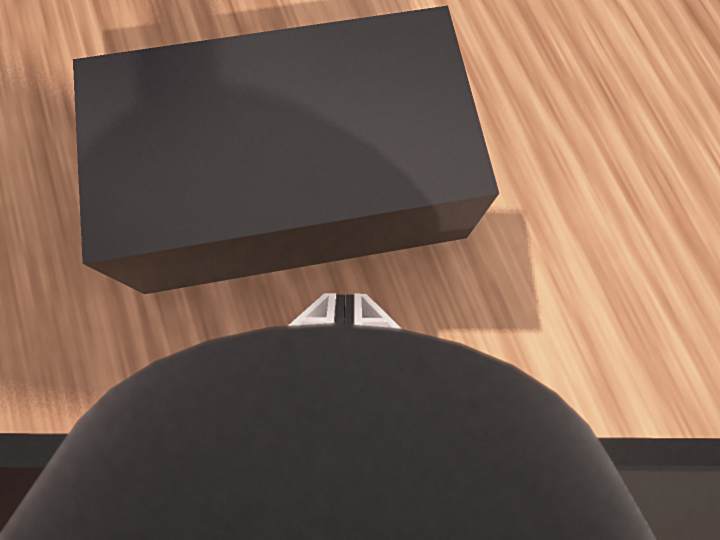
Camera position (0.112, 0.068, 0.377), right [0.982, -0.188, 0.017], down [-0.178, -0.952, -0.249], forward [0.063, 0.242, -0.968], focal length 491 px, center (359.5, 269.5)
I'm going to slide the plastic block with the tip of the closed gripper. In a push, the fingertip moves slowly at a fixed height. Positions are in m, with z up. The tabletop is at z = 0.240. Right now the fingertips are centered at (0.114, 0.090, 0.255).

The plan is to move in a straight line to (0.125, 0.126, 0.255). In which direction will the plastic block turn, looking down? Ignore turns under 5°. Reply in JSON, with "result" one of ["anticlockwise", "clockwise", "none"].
{"result": "anticlockwise"}
